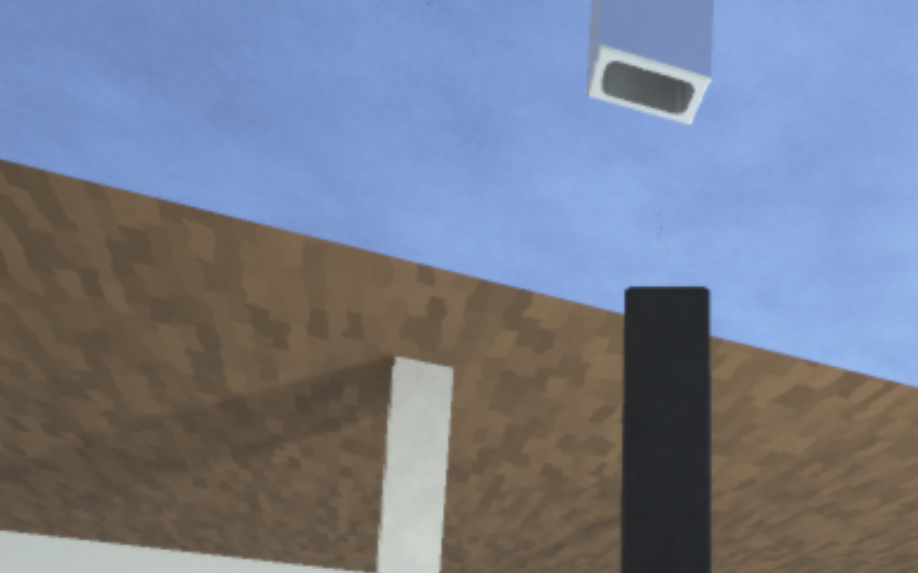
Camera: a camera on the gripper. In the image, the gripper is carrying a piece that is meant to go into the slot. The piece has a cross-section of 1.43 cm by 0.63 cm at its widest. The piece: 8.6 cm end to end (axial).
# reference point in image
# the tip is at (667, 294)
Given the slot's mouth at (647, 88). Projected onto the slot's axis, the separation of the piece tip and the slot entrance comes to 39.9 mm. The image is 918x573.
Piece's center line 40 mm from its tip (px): (666, 522)
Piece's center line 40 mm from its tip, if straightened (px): (658, 525)

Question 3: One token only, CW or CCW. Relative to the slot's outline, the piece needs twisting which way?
CW

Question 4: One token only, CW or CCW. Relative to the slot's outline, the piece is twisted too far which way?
CCW

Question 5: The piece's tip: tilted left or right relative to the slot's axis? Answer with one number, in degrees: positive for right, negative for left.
-1.8

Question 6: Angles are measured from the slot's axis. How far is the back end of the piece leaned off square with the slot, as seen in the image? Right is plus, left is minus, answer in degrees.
1.8°

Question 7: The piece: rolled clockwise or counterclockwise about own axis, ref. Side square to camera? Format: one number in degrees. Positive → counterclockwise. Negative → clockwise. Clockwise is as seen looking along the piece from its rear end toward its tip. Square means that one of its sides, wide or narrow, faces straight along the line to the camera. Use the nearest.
+2.3

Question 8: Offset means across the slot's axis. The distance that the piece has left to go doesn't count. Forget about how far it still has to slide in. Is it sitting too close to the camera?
Yes

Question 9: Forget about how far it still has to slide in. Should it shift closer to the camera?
No

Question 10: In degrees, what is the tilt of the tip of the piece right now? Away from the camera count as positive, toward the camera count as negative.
+2.1°

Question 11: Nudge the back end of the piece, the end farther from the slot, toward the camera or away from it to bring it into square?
Away from it

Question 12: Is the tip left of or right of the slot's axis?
Right

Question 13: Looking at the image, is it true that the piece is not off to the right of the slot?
No
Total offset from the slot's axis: 6 mm
